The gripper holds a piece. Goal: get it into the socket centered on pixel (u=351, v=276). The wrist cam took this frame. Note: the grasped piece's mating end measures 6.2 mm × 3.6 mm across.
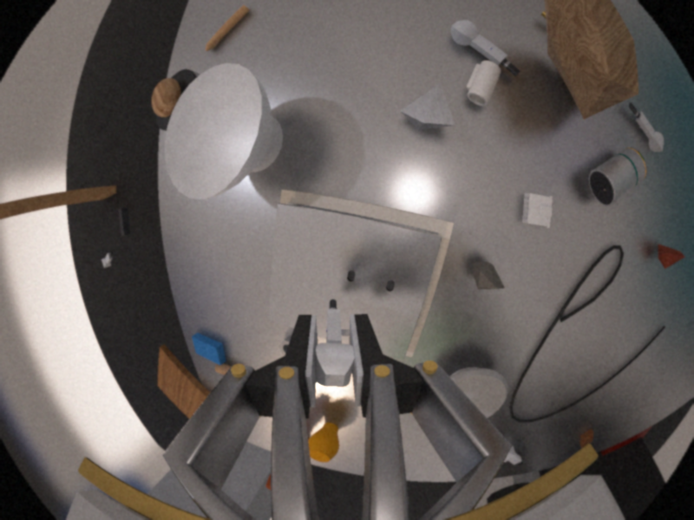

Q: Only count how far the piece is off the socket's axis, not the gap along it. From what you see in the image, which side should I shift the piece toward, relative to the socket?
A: The right
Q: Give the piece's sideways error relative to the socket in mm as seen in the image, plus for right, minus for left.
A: -6.6 mm
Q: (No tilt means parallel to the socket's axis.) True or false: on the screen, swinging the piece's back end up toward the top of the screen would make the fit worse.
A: False
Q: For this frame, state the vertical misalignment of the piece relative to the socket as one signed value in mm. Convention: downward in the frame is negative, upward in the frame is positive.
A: -11.7 mm
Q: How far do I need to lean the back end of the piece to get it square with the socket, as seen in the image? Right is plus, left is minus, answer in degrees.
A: -18°
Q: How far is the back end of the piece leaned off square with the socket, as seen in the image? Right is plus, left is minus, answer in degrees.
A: 18°
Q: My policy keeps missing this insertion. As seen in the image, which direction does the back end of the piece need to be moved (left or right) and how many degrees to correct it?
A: Left, 18 degrees
